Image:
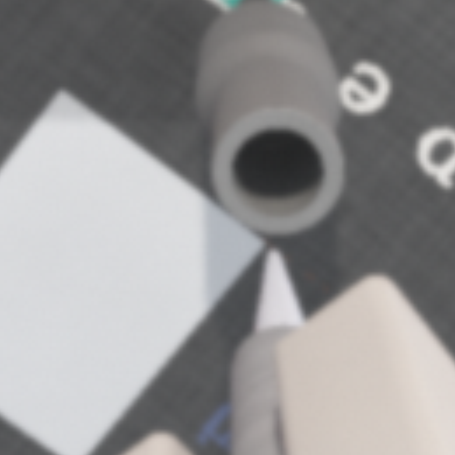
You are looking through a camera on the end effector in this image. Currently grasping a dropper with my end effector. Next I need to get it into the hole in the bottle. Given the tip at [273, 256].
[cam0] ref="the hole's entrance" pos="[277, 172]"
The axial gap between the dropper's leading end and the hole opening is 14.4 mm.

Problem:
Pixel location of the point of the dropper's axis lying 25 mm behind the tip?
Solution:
[279, 317]
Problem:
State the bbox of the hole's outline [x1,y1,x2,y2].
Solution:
[230, 127, 324, 217]
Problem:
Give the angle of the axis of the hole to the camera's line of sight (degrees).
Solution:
14 degrees
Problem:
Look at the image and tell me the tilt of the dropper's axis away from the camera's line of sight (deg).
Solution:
18 degrees
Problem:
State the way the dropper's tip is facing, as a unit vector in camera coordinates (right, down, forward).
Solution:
[0.03, -0.46, 0.89]
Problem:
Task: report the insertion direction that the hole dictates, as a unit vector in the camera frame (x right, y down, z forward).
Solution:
[0.03, -0.46, 0.89]
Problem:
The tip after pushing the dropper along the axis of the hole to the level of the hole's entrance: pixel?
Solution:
[270, 226]
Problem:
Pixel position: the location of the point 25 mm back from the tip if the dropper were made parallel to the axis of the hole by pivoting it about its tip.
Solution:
[279, 317]
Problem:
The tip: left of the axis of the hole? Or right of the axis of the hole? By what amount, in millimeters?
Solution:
Left, 1.9 mm
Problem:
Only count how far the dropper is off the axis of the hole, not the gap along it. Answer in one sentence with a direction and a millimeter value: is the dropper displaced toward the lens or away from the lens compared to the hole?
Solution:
It is displaced 8.2 mm away from the lens.
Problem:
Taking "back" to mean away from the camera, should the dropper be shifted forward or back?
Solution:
forward
